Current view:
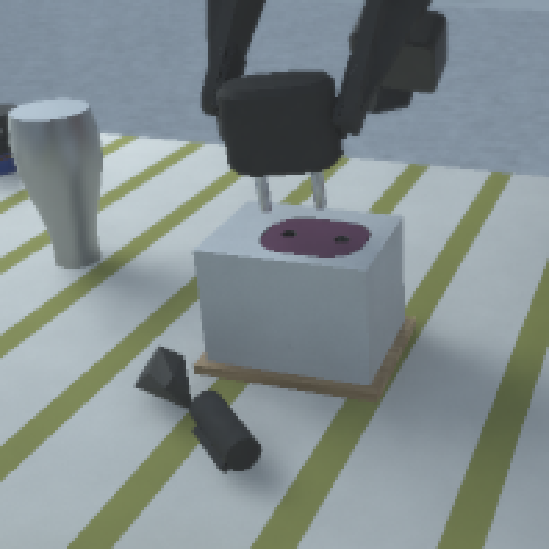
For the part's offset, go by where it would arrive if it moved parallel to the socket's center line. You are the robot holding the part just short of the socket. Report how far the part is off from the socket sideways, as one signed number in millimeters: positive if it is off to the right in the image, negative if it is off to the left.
-6.7 mm

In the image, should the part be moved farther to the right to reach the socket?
Yes

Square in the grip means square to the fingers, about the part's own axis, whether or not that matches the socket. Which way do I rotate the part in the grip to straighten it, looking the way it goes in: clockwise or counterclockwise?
clockwise

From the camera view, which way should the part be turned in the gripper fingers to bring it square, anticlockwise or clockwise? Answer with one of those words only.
clockwise

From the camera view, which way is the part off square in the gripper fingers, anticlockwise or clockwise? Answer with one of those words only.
anticlockwise

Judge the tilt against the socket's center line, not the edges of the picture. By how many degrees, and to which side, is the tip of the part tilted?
4° to the right

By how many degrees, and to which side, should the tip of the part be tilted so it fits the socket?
4° to the left

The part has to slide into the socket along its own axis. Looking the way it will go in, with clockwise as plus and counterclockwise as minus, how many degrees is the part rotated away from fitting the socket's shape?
-13°
